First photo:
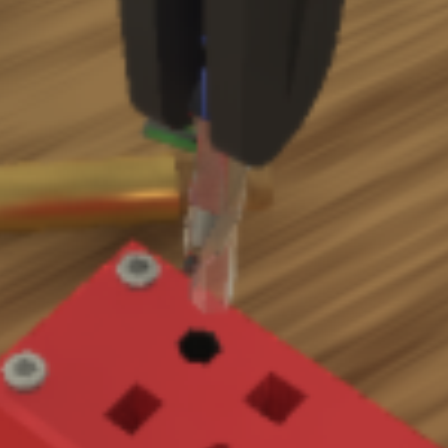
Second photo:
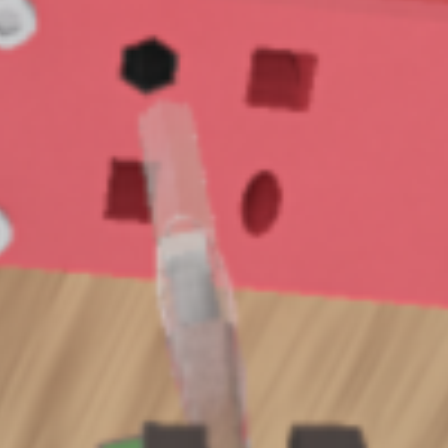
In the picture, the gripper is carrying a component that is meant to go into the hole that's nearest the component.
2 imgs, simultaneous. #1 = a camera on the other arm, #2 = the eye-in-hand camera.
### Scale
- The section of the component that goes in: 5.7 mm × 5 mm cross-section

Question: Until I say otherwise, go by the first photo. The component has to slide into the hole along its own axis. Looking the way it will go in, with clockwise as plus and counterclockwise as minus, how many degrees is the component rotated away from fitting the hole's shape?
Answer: -18.4°
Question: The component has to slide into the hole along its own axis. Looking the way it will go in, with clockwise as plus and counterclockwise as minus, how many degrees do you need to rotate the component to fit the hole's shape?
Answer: +18.4°
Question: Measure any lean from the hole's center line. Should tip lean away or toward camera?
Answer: toward
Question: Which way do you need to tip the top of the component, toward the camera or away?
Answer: away
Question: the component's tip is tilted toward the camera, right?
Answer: no
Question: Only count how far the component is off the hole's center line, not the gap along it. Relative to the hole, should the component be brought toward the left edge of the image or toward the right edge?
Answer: It should be brought toward the left edge.
